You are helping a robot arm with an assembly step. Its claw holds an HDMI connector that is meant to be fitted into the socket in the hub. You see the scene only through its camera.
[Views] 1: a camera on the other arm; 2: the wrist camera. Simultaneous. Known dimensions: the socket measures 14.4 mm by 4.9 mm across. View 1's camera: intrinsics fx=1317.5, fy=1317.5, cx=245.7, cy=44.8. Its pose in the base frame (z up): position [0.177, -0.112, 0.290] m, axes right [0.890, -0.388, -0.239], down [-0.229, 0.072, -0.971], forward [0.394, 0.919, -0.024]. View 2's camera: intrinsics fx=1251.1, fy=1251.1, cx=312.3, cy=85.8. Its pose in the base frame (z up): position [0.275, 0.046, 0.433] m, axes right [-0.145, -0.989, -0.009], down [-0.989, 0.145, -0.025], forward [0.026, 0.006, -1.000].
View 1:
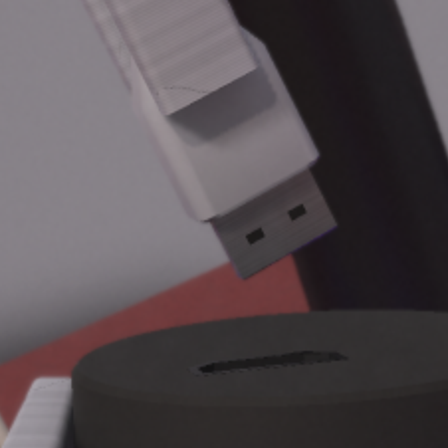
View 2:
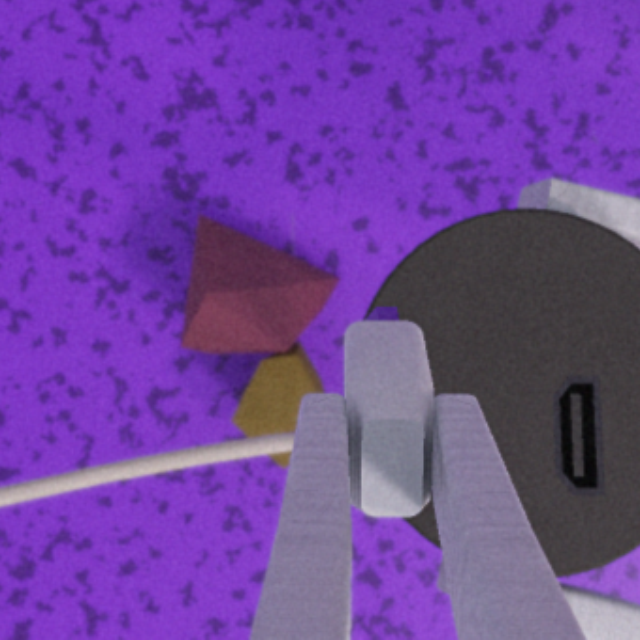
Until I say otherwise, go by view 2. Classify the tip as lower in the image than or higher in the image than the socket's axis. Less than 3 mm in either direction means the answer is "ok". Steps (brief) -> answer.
Tip at (379, 353), socket at (578, 435)
Gap along the axis ≈ 8.2 mm
Pushed straight in, it lands at (378, 354)
Its miss has a component of 80.8 px toward the top of the picture
Scale that way ≈ 7.2 px/mm
Offset = 80.8 / 7.2 = 11.2 mm
Answer: Higher
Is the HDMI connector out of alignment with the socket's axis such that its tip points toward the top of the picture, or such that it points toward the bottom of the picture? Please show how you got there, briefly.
Tip at (379, 353)
30 mm back along its center line: (391, 462)
If it were straight, that would be at (383, 351)
The difference has a component of 111.5 px toward the bottom of the picture
At about 9.0 px/mm, that's 111.5 / 9.0 = 12.4 mm
Its rear end leans asin(12.4 / 30) = 24° that way, so its tip points toward the top of the picture
Answer: Up
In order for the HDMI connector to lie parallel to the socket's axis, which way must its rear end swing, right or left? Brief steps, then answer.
Tip at (379, 353)
30 mm back along its center line: (391, 462)
If it were straight, that would be at (383, 351)
The difference has a component of 7.5 px right
At about 8.73 px/mm, that's 7.5 / 8.73 = 0.9 mm
Its rear end leans asin(0.9 / 30) = 2° that way, so its tip points left
Answer: Left
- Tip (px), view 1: (286, 251)
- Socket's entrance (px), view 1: (265, 362)
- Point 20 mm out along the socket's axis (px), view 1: (253, 170)
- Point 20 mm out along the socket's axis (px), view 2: (605, 443)
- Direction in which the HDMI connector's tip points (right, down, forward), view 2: [0.01, -0.21, 0.98]
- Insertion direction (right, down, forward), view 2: [0.04, 0.22, 0.98]
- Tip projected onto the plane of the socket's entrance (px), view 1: (290, 316)
